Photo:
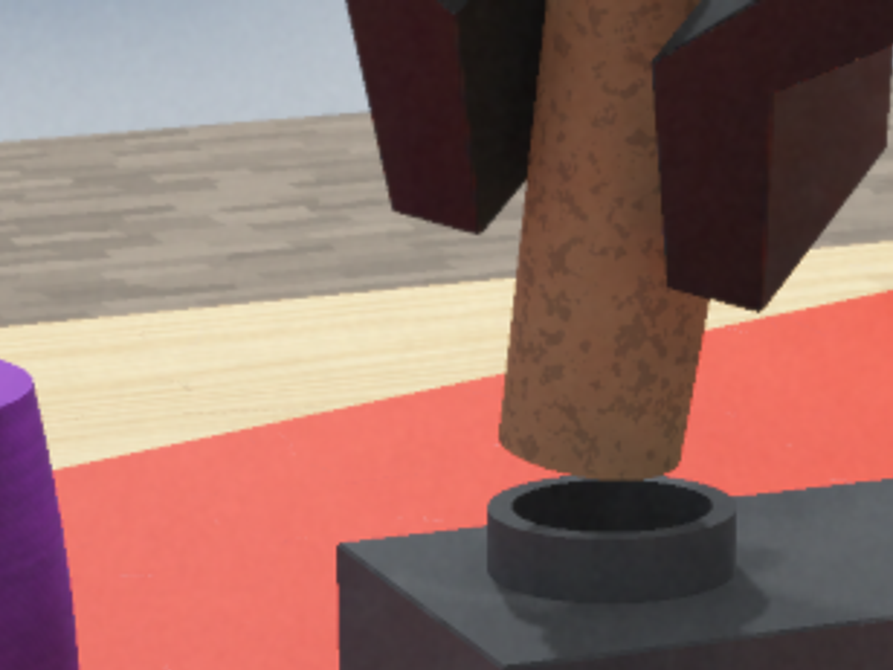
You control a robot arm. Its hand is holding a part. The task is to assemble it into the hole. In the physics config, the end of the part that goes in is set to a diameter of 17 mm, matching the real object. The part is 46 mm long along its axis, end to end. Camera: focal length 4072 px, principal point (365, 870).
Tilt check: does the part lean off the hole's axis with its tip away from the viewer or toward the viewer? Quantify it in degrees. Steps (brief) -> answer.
If it were straight, the part would be seen about 75° from end-on
It's seen about 71° from end-on
Its back end leans 75 - 71 = 4° toward the viewer, so its tip points away from the viewer
Final answer: 4° away
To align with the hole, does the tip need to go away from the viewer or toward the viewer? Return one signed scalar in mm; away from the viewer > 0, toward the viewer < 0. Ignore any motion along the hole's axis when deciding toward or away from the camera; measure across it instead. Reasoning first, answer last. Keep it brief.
Tip at (589, 447), hole at (611, 505)
Gap along the axis ≈ 4.8 mm
Pushed straight in, it lands at (589, 501)
Its miss has a component of 4.2 px away from the viewer
Scale that way ≈ 3.06 px/mm
Offset = 4.2 / 3.06 = 1.4 mm
Final answer: -1.4
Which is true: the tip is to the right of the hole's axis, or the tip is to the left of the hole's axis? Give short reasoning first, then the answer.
Tip at (589, 447), hole at (611, 505)
Gap along the axis ≈ 4.8 mm
Pushed straight in, it lands at (589, 501)
Its miss has a component of 22.5 px to the left
Scale that way ≈ 11.57 px/mm
Offset = 22.5 / 11.57 = 1.9 mm
Final answer: left
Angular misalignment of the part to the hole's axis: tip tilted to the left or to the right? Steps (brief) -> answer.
Tip at (589, 447)
30 mm back along its center line: (639, 107)
If it were straight, that would be at (589, 98)
The difference has a component of 50.1 px to the right
At about 12.0 px/mm, that's 50.1 / 12.0 = 4.2 mm
Its back end leans asin(4.2 / 30) = 8° that way, so its tip points to the left
Final answer: left
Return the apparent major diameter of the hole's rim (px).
201
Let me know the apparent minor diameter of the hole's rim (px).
53
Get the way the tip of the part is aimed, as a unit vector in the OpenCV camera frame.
[-0.12, 0.90, 0.42]
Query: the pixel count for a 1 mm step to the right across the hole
11.6
